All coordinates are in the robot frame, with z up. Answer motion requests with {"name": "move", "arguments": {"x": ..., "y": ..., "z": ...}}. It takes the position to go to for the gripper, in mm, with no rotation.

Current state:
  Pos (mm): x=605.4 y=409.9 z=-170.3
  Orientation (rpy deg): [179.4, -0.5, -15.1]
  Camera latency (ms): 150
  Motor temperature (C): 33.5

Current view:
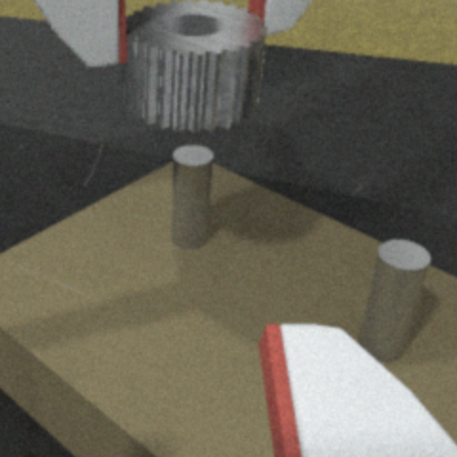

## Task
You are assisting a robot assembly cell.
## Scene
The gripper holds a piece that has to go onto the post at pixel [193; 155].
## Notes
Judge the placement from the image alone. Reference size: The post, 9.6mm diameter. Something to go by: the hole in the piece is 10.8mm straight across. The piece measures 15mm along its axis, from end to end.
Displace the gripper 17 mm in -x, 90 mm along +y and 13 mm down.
{"name": "move", "arguments": {"x": 588.4, "y": 499.9, "z": -183.3}}
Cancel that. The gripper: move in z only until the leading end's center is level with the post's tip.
{"name": "move", "arguments": {"x": 605.4, "y": 409.9, "z": -196.8}}
